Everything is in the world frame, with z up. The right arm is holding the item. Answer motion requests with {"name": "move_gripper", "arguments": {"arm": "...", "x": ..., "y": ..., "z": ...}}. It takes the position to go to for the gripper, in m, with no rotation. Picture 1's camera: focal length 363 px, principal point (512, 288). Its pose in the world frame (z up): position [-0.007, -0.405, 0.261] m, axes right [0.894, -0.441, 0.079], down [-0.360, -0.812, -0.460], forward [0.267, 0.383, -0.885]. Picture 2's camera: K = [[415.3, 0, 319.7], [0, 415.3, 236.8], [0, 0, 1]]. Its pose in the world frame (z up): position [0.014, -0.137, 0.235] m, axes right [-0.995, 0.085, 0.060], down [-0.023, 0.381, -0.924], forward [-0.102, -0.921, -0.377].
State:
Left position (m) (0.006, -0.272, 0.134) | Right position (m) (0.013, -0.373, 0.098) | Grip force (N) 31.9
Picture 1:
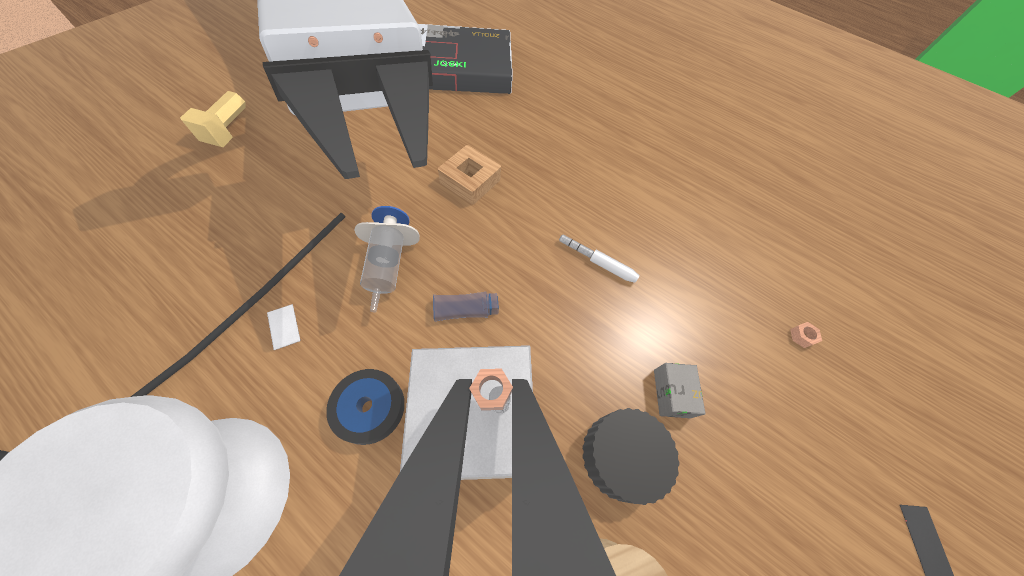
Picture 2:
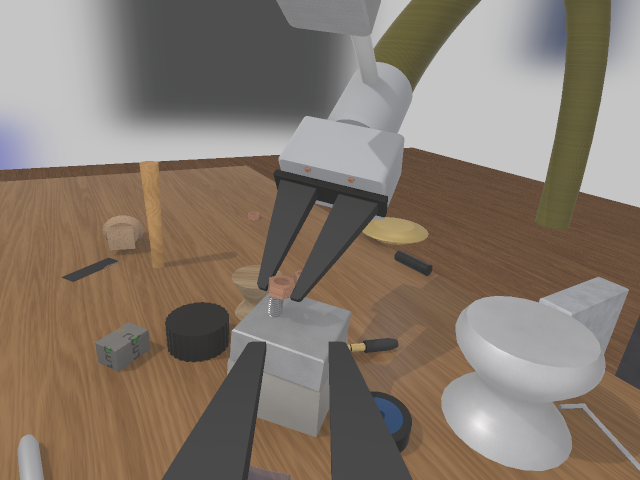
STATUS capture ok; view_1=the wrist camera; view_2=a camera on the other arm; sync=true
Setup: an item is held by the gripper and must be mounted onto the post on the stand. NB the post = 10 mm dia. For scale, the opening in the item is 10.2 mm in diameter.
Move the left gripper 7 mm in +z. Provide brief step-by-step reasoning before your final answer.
Now at (0.006, -0.272, 0.134)
Move by (0.000, 0.000, 0.007)
x: 0.006 + 0.000 = 0.006
y: -0.272 + 0.000 = -0.272
z: 0.134 + 0.007 = 0.141
Answer: {"name": "move_gripper", "arguments": {"arm": "left", "x": 0.006, "y": -0.272, "z": 0.141}}
